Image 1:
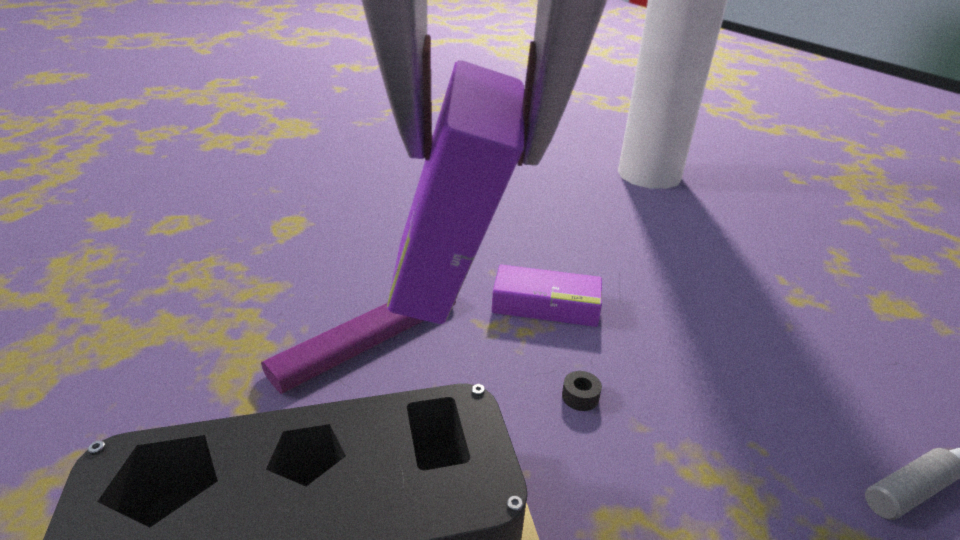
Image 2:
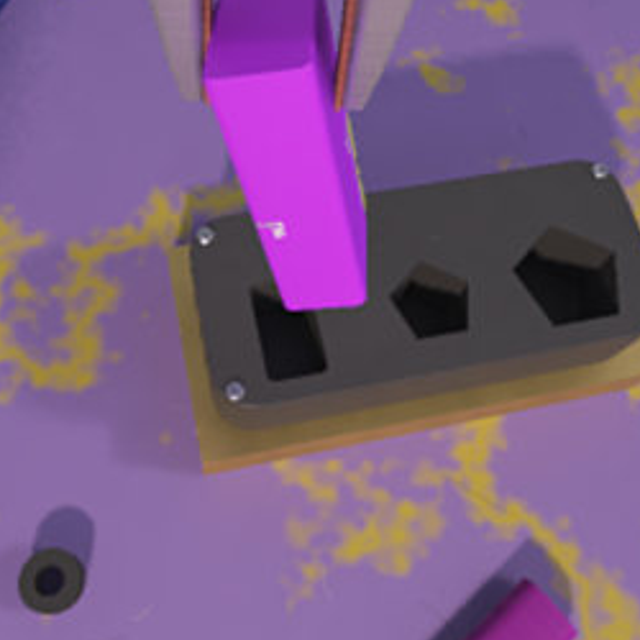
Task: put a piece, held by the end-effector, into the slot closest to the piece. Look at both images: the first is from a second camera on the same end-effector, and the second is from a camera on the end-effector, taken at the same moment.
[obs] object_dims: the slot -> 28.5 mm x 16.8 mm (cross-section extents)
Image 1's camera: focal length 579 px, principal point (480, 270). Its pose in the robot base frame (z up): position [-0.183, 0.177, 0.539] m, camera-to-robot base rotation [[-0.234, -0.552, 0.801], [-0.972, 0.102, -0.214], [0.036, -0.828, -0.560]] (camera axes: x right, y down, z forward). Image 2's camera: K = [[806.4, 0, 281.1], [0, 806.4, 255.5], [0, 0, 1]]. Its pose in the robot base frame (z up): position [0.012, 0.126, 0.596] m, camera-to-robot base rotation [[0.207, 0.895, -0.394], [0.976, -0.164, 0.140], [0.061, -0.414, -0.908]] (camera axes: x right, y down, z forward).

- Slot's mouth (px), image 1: (437, 431)
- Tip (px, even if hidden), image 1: (422, 280)
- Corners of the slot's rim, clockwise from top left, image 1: (405, 403), (453, 395), (471, 462), (418, 471)
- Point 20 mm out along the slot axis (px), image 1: (436, 387)
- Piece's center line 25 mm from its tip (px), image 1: (445, 216)
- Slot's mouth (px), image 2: (288, 327)
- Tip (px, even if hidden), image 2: (326, 252)
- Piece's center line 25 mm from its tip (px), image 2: (304, 168)
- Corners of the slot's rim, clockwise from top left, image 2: (247, 285), (306, 275), (330, 371), (268, 383)
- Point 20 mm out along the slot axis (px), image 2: (293, 301)
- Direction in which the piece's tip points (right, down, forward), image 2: [0.21, 0.60, 0.77]
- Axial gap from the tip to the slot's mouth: 57.8 mm
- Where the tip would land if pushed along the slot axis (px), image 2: (302, 341)
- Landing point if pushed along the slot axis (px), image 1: (425, 422)

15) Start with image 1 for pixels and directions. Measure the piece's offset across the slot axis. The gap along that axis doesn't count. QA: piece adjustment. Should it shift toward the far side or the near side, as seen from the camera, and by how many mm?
Near side, 4.1 mm

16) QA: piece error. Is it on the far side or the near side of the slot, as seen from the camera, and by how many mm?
Far side, 4.1 mm

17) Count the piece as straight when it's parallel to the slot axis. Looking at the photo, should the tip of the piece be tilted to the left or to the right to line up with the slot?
To the right.

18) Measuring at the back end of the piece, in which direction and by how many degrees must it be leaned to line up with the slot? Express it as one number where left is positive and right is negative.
+14.5°

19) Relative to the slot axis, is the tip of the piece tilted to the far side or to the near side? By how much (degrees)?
Far side, 14.4°

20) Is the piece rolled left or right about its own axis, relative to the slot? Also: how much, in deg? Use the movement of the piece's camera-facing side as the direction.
Left, 14.3°

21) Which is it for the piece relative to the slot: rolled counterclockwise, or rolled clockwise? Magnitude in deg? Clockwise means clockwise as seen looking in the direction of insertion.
Clockwise, 14.3°

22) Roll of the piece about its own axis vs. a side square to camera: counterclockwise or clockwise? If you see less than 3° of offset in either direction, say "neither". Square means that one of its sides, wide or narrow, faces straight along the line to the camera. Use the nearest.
Counterclockwise
